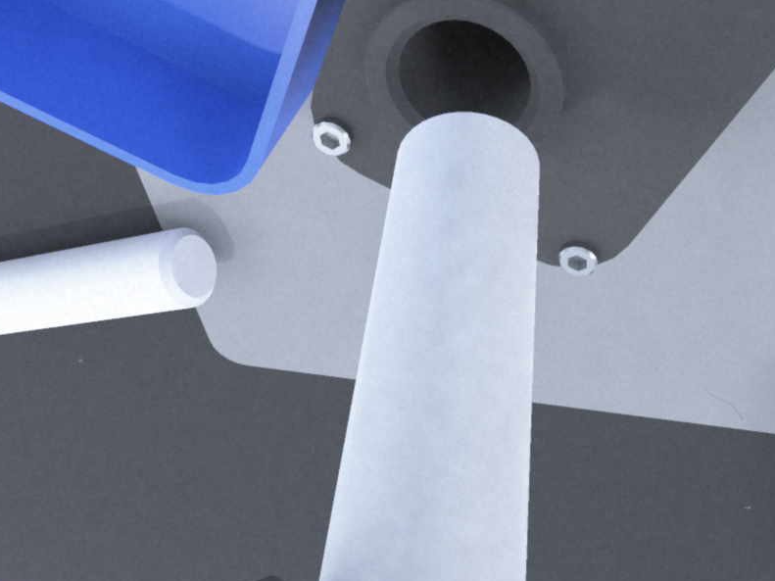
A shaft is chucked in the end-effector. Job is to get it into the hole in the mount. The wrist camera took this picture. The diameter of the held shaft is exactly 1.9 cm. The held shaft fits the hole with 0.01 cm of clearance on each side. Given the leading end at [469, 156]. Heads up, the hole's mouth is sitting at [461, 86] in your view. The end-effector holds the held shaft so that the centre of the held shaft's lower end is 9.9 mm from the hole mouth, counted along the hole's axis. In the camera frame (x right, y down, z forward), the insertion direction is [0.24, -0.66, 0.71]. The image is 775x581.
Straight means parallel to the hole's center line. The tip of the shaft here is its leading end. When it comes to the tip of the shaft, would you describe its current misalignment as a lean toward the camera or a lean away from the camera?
Toward
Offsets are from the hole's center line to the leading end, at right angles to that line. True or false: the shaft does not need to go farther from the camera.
True
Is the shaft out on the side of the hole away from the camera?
Yes
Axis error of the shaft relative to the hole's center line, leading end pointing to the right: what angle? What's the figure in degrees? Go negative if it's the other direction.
-11
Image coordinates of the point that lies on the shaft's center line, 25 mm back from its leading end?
[453, 303]
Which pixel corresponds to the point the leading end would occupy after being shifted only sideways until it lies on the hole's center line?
[442, 127]
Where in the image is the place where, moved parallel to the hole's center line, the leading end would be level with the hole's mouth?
[486, 115]
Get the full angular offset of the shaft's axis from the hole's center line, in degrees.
11
